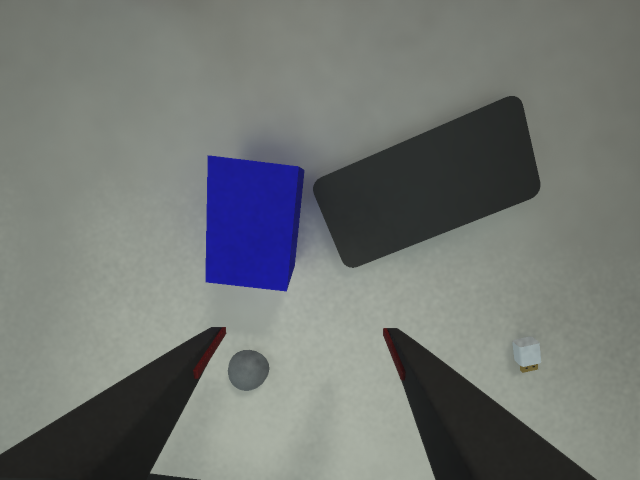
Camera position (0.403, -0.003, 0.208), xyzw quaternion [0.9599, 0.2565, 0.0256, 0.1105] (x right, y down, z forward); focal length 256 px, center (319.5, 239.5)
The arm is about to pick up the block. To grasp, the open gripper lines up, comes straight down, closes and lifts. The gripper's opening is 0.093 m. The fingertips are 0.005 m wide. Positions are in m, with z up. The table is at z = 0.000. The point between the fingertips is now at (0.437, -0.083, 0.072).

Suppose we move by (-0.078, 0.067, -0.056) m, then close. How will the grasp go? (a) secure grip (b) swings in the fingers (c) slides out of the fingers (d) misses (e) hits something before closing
a

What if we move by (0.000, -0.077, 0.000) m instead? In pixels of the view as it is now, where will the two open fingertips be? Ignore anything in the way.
(176, 420) and (318, 421)

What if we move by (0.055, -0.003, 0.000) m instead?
(304, 373) and (455, 374)
